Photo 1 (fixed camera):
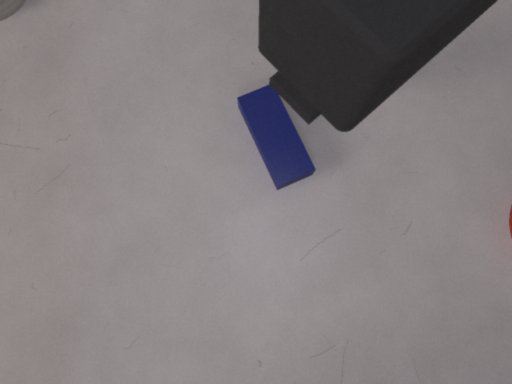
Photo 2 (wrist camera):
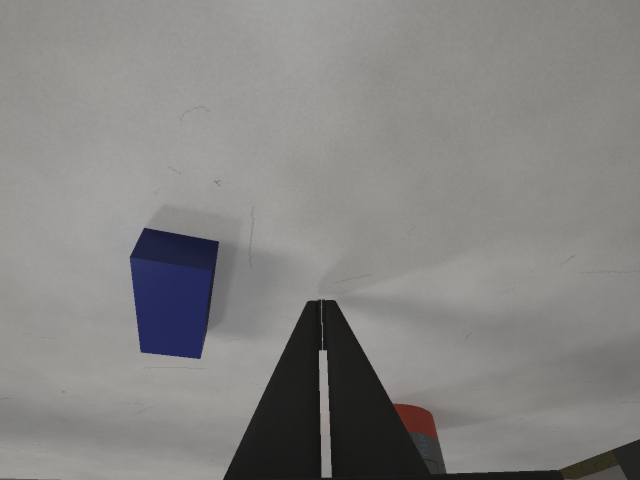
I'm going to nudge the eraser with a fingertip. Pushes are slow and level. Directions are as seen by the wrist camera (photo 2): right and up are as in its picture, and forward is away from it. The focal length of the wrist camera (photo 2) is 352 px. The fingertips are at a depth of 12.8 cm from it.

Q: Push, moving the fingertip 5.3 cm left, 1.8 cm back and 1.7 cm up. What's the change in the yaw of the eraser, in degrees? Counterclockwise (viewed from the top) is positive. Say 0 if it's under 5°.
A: 44

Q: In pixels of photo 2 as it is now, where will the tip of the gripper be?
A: [150, 260]
